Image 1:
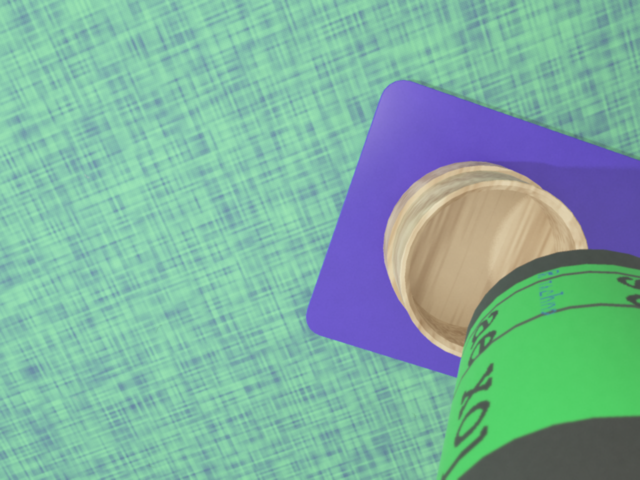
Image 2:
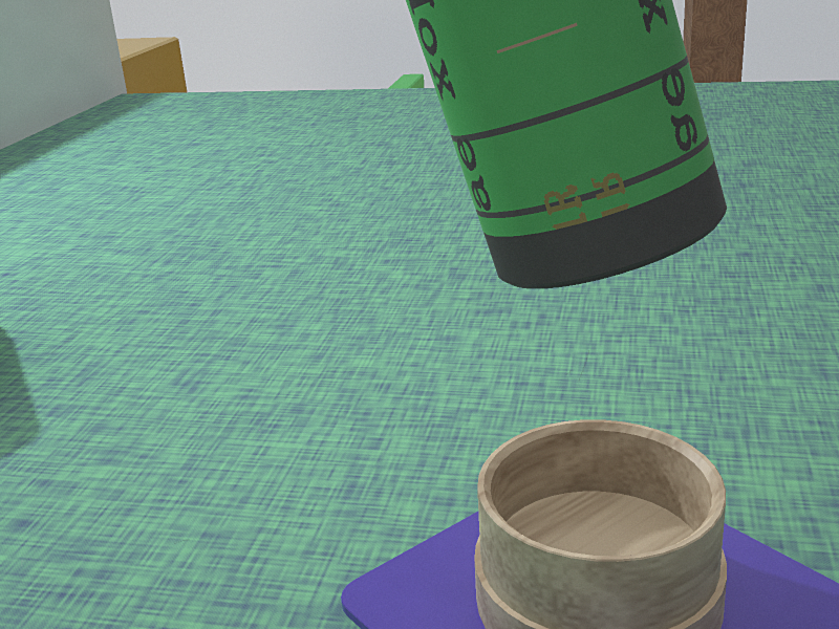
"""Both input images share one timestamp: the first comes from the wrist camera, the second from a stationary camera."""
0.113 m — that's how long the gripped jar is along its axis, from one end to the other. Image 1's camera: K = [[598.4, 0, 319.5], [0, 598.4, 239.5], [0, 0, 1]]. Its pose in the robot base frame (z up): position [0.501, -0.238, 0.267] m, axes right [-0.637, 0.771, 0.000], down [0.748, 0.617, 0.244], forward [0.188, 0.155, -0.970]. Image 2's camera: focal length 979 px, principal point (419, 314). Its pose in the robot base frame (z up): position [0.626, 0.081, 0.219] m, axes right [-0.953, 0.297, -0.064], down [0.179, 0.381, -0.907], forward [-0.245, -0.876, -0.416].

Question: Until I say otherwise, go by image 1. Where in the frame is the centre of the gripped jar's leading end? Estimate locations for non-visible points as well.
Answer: (585, 360)
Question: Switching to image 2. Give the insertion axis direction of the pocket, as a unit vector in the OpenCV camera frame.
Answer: [0.06, 0.91, 0.42]
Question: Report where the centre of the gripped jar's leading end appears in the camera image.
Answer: (610, 245)
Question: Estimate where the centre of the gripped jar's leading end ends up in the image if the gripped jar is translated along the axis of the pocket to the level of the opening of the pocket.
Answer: (606, 483)
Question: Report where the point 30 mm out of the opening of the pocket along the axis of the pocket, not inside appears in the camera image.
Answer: (600, 394)
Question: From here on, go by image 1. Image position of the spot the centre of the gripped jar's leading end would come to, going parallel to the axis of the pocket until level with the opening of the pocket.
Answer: (500, 273)
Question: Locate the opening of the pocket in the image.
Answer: (494, 274)
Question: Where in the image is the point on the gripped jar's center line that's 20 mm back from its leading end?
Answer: (594, 399)
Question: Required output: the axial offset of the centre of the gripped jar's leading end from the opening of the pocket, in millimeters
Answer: 76.1
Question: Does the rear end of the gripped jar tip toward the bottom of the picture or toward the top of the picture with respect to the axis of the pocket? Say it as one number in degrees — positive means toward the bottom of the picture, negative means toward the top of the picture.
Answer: +1
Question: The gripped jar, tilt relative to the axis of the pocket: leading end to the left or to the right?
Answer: Right
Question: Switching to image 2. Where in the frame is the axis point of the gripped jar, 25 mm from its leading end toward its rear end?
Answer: (583, 156)
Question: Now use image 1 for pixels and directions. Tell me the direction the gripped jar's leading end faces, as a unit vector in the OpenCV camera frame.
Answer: [0.31, -0.25, 0.92]
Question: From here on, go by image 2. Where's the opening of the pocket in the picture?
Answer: (599, 481)
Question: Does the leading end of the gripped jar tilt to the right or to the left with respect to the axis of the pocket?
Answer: Right
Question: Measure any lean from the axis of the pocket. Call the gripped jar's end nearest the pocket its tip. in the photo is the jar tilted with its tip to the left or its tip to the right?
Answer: right
